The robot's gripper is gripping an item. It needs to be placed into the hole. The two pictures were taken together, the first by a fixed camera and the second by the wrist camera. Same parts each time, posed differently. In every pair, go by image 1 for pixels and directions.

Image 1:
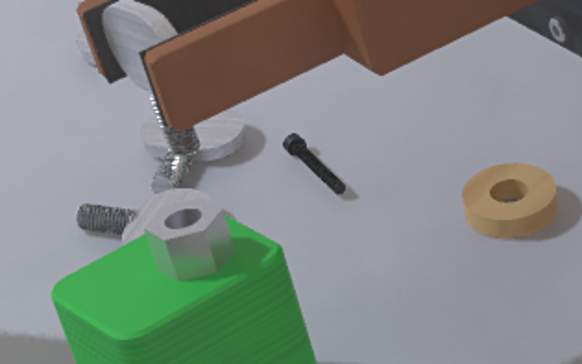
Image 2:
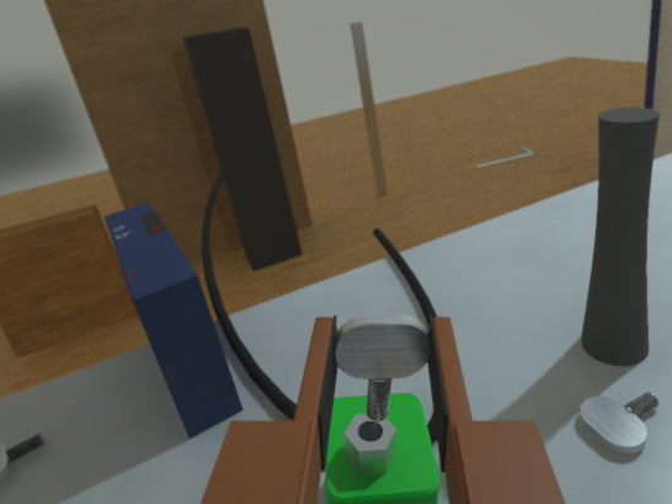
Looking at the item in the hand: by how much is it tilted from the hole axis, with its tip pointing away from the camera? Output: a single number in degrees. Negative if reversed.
-3
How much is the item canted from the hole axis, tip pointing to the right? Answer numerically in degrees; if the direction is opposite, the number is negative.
+2
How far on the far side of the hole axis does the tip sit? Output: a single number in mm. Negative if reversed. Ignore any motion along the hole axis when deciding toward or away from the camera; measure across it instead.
+3
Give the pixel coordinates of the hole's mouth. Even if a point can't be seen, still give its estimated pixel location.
x=183, y=218

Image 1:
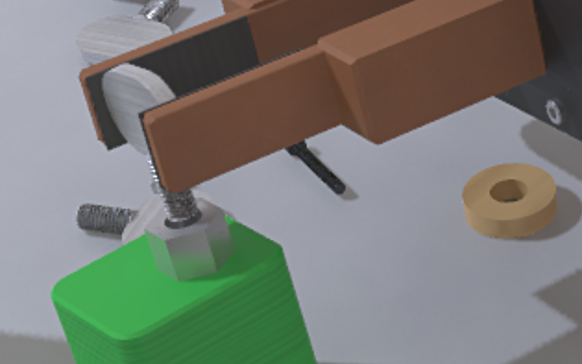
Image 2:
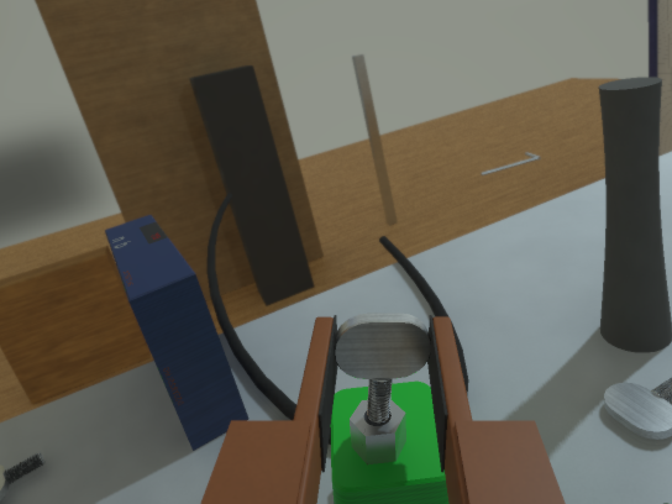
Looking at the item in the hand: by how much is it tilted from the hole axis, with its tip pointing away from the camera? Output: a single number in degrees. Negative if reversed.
-5
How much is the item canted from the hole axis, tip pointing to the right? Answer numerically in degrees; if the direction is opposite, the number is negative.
+2
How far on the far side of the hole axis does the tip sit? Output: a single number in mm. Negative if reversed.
0
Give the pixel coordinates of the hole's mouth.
x=183, y=218
